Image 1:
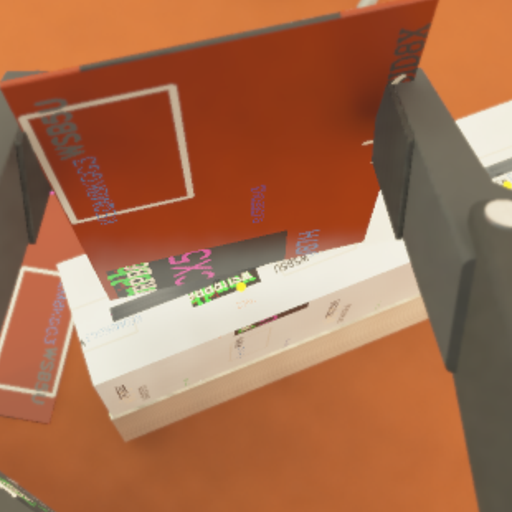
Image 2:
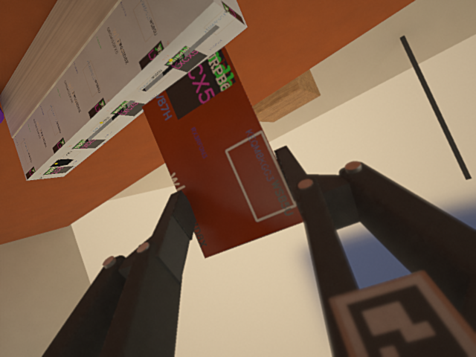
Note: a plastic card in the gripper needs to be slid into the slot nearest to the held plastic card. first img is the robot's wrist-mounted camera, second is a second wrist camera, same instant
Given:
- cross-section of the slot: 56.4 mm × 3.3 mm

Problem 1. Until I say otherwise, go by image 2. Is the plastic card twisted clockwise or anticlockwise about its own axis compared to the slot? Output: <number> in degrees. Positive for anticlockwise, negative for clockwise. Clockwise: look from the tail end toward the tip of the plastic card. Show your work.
Across its tip, its midline runs from [143, 105] to [221, 47]
Matched to the slot, that would run from [149, 106] to [217, 45]
So it's rolled about 9° clockwise
Answer: -9
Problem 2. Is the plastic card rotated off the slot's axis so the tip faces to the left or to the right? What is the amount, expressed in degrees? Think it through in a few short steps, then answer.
Tip at [179, 78]
50 mm back along its center line: [220, 171]
If it were straight, that would be at [216, 172]
The difference has a component of 4.4 px to the right
At about 2.1 px/mm, that's 4.4 / 2.1 = 2.1 mm
Its tail end leans asin(2.1 / 50) = 2° that way, so its tip points to the left
Answer: 2 degrees left
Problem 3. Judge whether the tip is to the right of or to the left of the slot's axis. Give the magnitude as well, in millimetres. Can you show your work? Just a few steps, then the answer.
Tip at [179, 78], slot at [176, 62]
Gap along the axis ≈ 10.6 mm
Pushed straight in, it lands at [172, 59]
Its miss has a component of 3.1 px to the left
Scale that way ≈ 2.0 px/mm
Offset = 3.1 / 2.0 = 1.6 mm
Answer: 1.6 mm left
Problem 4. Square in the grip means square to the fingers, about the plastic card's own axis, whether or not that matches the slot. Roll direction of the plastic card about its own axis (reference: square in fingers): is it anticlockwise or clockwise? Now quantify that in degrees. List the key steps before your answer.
Across its tip, its midline runs from [143, 105] to [221, 47]
Square in the fingers, that would run from [137, 102] to [225, 52]
So it's rolled about 12° anticlockwise
Answer: 12 degrees anticlockwise
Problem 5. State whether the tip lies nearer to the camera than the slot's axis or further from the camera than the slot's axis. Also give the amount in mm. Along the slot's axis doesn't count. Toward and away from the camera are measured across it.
3.3 mm nearer
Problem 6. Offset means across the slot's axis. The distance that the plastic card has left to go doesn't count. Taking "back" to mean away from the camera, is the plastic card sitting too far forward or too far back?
too far forward
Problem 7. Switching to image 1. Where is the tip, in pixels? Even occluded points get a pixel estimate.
[238, 269]
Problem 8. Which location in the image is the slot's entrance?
[233, 269]
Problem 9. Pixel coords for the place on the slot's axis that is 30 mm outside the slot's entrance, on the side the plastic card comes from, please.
[236, 218]
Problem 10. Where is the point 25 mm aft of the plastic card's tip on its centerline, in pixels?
[235, 224]
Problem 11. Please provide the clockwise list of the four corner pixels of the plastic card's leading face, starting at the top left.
[116, 295], [356, 239], [357, 243], [116, 299]
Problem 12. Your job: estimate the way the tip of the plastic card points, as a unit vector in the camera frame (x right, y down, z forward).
[0.03, 0.50, 0.87]
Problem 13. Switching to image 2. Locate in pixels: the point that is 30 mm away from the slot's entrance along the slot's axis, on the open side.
[197, 115]
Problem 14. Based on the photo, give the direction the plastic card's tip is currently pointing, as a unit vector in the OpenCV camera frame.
[-0.40, -0.91, 0.09]
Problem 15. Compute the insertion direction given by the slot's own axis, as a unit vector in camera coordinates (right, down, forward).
[-0.36, -0.93, 0.08]
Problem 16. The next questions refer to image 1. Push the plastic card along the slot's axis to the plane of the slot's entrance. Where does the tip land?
[237, 284]
